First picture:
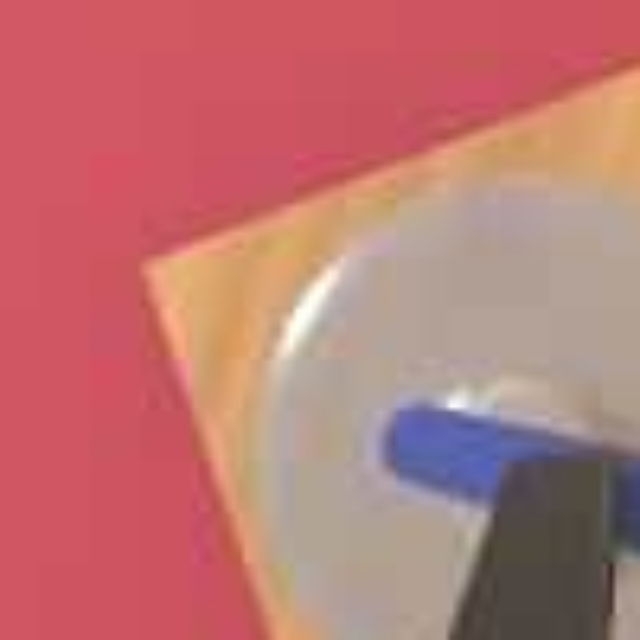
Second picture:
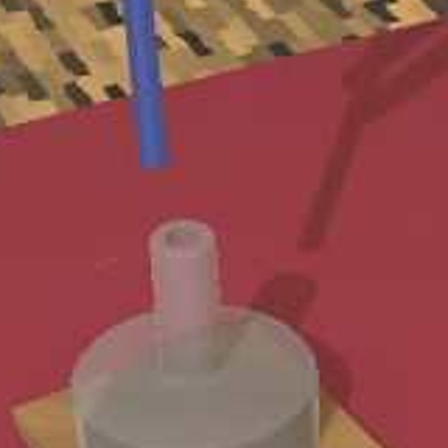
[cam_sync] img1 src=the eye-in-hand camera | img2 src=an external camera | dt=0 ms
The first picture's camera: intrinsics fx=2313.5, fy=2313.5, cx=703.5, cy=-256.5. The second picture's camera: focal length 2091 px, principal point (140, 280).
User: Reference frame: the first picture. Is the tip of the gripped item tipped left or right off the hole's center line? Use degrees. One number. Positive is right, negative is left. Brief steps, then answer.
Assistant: Tip at (418, 444)
30 mm back along its center line: (566, 483)
If it were straight, that would be at (402, 485)
The difference has a component of 163.8 px right
At about 16.12 px/mm, that's 163.8 / 16.12 = 10.2 mm
Its back end leans asin(10.2 / 30) = 20° that way, so its tip points left
So: -20
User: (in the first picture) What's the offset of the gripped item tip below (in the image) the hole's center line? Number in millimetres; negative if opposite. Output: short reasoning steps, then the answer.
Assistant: Tip at (418, 444), hole at (524, 479)
Gap along the axis ≈ 22.6 mm
Pushed straight in, it lands at (427, 421)
Its miss has a component of 59.3 px up in the image
Scale that way ≈ 12.44 px/mm
Offset = 59.3 / 12.44 = 4.8 mm
So: -4.8
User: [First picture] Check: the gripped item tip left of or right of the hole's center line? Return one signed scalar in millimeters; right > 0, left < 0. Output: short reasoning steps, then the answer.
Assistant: Tip at (418, 444), hole at (524, 479)
Gap along the axis ≈ 22.6 mm
Pushed straight in, it lands at (427, 421)
Its miss has a component of 98.2 px left
Scale that way ≈ 11.99 px/mm
Offset = 98.2 / 11.99 = 8.2 mm
So: -8.2
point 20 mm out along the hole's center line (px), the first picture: (527, 506)
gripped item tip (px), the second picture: (154, 164)
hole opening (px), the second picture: (182, 236)
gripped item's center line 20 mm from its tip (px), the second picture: (143, 62)
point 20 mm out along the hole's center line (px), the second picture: (175, 151)
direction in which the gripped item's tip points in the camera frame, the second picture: [0.10, 0.96, 0.24]
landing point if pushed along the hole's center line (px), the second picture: (163, 261)
